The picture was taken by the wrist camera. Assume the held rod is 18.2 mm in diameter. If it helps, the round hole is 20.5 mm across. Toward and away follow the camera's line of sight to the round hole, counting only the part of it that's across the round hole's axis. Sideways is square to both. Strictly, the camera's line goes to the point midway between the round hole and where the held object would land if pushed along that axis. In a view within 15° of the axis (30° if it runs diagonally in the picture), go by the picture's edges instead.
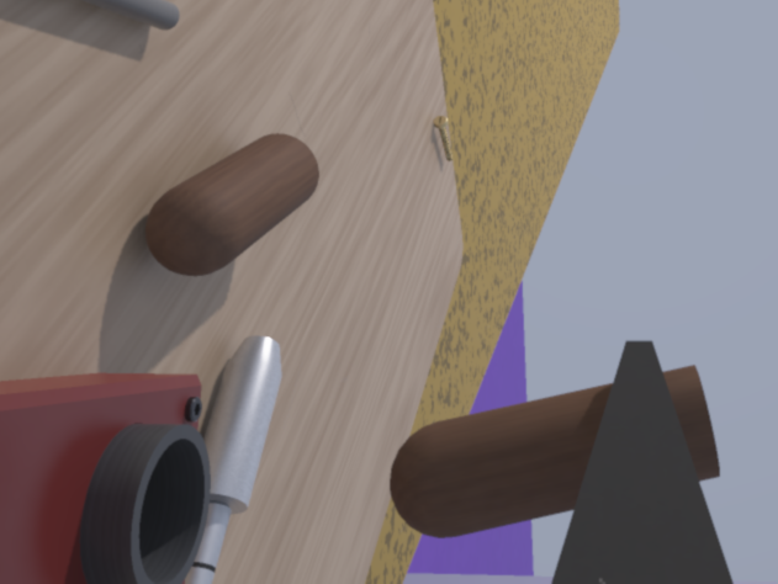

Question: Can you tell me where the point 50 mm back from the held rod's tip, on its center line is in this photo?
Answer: (692,423)

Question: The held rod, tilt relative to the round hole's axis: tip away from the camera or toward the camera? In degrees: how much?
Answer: toward, 2.2 degrees

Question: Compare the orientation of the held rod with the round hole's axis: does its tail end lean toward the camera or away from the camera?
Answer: away

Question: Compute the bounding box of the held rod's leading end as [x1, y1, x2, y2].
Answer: [389, 479, 395, 502]

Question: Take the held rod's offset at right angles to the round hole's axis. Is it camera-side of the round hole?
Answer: No.

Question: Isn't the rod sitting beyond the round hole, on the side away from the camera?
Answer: Yes

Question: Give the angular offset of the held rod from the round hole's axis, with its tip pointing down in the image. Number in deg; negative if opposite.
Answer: +13.1

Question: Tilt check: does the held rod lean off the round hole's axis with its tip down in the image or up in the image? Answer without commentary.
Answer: down

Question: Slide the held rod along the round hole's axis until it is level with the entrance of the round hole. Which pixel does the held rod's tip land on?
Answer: (217,487)

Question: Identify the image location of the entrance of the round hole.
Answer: (174,510)

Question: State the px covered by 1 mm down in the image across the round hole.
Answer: 7.2

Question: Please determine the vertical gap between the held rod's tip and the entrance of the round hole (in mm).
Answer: 29 mm

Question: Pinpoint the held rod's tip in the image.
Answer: (392,490)

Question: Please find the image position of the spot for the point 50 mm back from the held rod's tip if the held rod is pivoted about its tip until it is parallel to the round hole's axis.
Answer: (701,496)

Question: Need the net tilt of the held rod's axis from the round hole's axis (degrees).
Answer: 13.3 degrees
